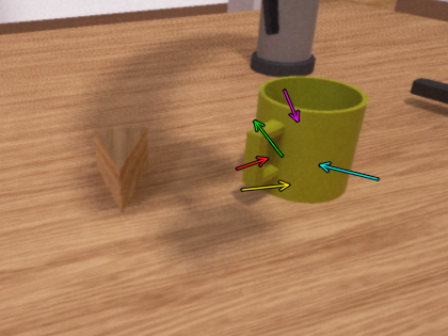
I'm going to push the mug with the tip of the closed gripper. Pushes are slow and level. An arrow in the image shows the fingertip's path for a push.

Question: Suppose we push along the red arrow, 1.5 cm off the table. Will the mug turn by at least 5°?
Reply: Yes.

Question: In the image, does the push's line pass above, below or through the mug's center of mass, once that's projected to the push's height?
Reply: Above it

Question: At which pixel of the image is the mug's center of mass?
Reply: [298, 145]

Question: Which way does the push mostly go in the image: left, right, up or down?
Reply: right

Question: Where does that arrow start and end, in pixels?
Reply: From [236, 168] to [266, 158]
